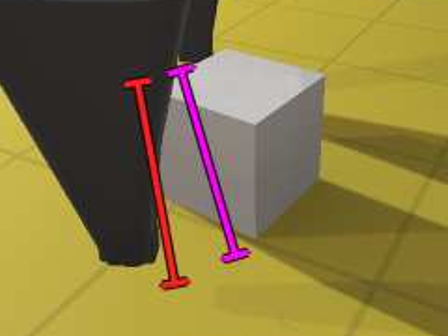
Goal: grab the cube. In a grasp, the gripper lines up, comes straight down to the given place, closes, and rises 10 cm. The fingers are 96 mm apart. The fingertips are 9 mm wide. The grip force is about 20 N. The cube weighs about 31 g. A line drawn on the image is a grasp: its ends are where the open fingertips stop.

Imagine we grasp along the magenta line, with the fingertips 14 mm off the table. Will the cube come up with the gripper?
No.
